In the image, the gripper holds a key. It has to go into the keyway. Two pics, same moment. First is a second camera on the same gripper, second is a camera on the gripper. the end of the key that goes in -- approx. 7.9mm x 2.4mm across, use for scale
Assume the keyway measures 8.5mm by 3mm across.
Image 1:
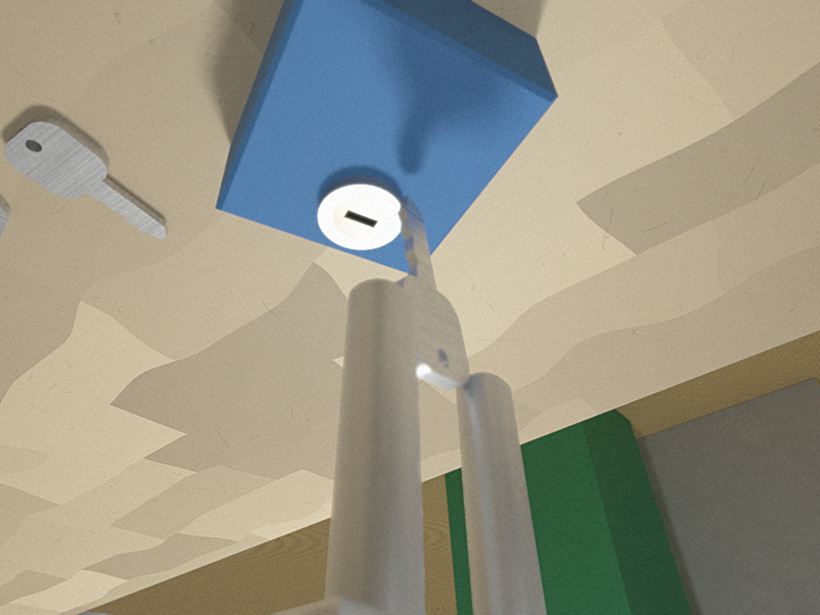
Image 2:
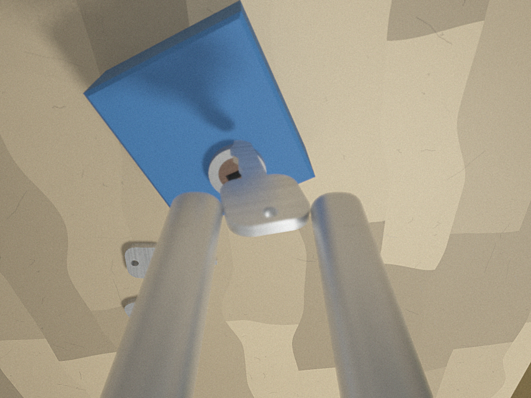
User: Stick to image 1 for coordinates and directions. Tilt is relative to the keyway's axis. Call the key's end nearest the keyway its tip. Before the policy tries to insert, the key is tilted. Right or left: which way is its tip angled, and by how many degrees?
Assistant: Left, 5.7 degrees

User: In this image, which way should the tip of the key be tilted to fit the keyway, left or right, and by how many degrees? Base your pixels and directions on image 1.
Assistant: Right, 5.7 degrees

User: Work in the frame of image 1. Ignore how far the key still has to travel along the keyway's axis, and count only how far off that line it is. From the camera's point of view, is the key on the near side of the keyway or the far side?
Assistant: The near side.

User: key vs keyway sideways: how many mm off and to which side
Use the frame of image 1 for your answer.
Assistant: 11.0 mm, right

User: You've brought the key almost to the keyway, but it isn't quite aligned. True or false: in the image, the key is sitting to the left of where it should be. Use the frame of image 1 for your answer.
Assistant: False

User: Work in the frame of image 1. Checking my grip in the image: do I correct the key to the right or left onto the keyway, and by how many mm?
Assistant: Left, 11.0 mm

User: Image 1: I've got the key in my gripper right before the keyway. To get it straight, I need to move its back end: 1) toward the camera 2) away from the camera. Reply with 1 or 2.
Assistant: 1

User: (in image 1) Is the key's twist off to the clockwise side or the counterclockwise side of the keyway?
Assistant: clockwise

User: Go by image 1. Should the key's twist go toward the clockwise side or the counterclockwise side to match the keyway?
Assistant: counterclockwise
